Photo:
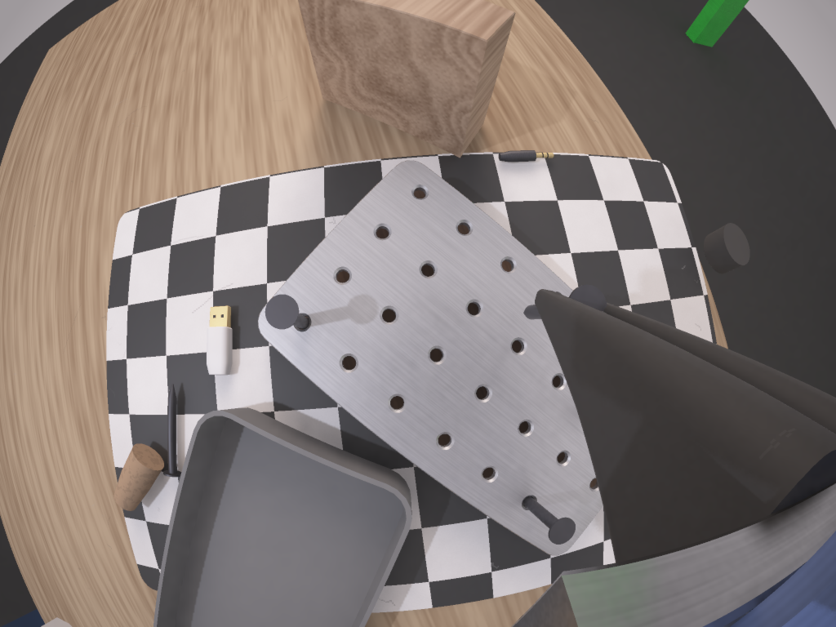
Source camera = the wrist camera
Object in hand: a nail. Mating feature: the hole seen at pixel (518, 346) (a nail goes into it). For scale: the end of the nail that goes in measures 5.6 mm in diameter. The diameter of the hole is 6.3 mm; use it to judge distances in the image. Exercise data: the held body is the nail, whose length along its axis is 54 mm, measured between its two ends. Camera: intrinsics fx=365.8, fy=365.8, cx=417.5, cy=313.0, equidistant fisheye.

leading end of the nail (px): (524, 312)
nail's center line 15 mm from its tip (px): (537, 311)
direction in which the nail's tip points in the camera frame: [-0.04, 0.03, 1.00]
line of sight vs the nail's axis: 19°
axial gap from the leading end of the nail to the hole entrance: 21 mm
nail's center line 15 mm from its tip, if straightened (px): (539, 307)
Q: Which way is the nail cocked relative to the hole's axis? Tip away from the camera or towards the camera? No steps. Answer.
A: away
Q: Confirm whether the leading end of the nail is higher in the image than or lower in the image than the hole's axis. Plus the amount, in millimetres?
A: higher, 14 mm
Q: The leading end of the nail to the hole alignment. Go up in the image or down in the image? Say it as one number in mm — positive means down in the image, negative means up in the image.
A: 14
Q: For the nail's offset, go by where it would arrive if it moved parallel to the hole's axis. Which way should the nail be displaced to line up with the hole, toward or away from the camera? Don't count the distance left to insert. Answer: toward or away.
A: away
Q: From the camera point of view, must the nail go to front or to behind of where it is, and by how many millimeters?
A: To behind, 3 mm
